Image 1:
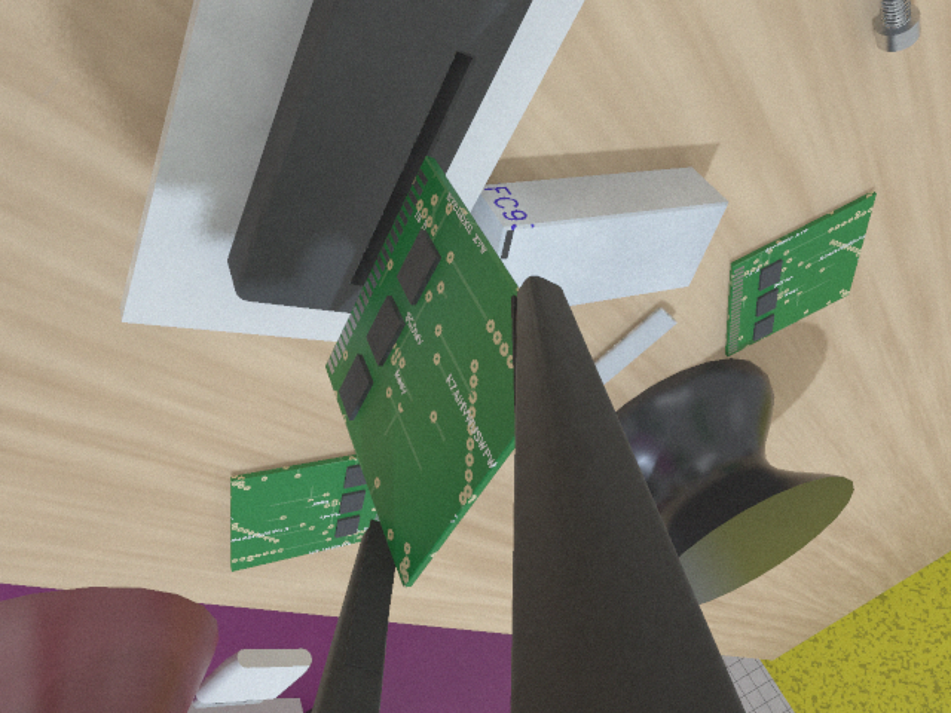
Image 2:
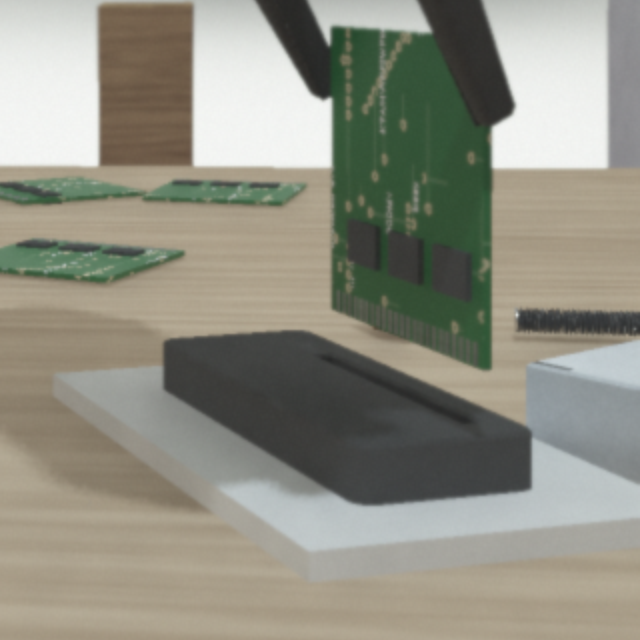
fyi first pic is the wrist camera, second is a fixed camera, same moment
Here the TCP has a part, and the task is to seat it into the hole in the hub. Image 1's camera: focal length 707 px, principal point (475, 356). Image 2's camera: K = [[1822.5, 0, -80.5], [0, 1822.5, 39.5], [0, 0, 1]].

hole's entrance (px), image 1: (406, 183)
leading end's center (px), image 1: (374, 271)
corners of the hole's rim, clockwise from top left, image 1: (458, 52), (474, 59), (364, 287), (350, 285)
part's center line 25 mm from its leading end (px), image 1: (419, 367)
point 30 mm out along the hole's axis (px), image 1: (466, 284)
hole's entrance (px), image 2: (392, 385)
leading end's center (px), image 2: (405, 337)
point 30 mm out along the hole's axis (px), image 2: (392, 210)
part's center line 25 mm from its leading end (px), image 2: (405, 185)
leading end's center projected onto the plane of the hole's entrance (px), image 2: (405, 406)
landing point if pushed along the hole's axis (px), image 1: (357, 235)

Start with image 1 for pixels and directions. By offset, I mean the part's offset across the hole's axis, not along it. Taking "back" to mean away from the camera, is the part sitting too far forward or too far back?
too far back

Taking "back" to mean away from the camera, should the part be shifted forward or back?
forward
